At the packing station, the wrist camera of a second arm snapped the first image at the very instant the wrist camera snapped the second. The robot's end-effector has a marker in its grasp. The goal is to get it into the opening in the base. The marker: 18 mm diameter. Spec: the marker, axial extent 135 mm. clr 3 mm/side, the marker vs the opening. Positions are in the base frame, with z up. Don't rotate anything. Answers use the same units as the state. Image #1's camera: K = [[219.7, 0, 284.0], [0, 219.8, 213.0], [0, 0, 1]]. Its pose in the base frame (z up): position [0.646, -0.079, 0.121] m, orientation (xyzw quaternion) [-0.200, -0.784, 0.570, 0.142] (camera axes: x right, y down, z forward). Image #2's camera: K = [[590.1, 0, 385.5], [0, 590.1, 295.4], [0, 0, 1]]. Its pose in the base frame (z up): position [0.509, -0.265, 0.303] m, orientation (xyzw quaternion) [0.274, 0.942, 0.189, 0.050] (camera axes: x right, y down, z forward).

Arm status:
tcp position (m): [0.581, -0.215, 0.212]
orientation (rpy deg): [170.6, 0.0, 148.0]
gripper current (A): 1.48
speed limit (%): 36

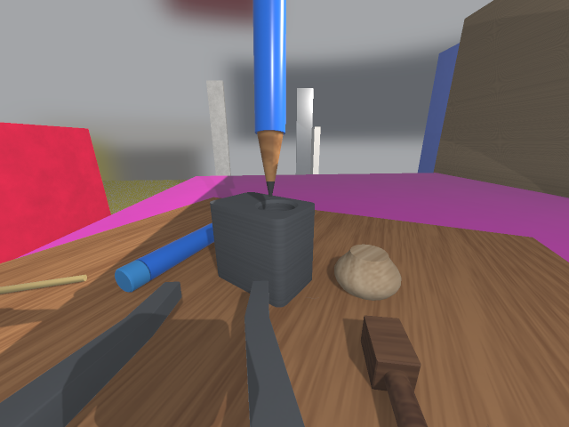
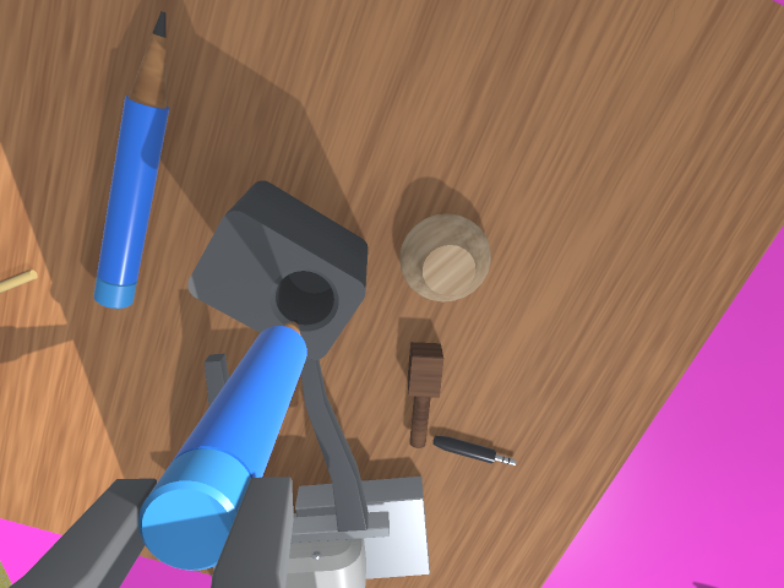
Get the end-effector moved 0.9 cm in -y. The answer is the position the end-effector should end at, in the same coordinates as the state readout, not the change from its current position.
[0.581, -0.224, 0.212]
